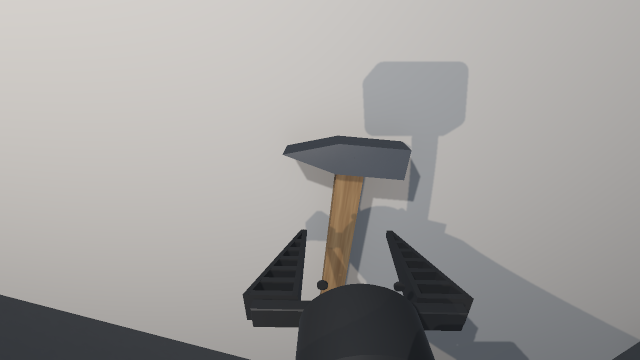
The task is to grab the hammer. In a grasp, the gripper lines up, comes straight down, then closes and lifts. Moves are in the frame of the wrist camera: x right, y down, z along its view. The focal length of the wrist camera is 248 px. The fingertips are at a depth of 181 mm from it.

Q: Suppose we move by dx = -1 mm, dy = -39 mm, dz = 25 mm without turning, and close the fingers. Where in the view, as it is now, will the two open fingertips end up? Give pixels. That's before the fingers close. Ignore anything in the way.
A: (307, 178) and (377, 179)

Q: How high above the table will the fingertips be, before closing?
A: 7 mm

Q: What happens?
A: It's held firmly, and lifts cleanly.

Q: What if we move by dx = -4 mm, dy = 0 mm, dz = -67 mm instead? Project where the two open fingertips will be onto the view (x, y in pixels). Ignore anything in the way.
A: (289, 262) and (415, 264)

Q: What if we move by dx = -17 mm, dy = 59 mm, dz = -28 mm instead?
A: (277, 338) and (371, 340)

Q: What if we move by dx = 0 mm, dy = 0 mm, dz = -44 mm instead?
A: (302, 248) and (407, 250)

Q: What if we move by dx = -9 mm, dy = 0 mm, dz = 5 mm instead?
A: (294, 230) and (372, 232)
